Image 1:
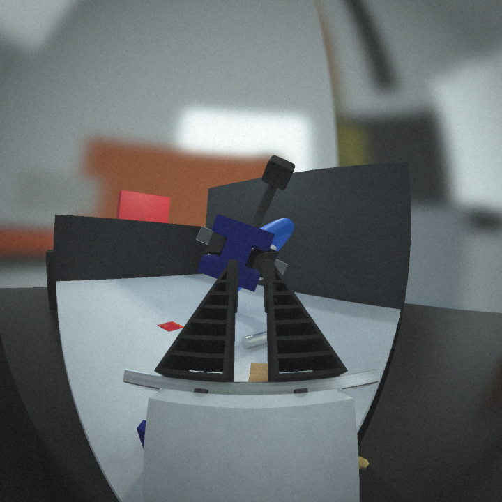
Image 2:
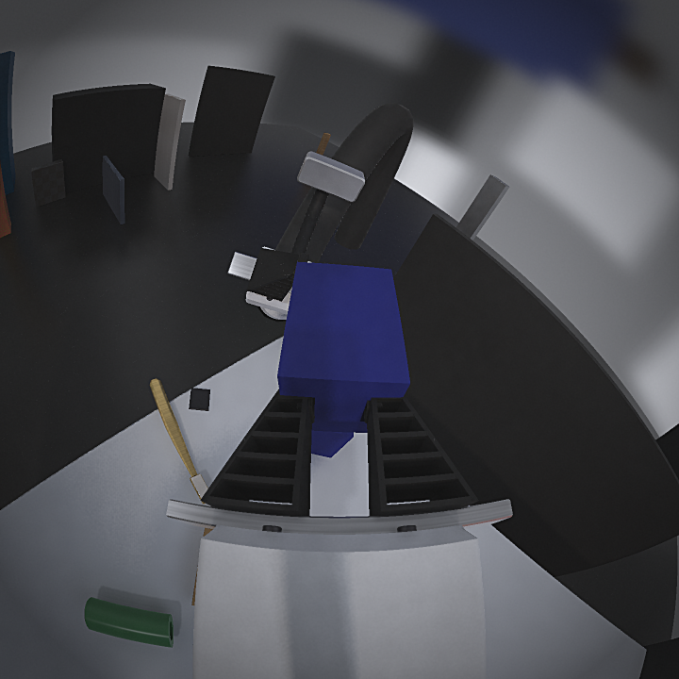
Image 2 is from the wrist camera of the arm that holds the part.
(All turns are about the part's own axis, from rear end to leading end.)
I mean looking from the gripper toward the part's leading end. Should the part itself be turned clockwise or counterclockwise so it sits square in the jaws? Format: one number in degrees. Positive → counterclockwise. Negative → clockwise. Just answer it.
5.0
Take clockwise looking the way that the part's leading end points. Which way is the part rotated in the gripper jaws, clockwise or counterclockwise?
Clockwise
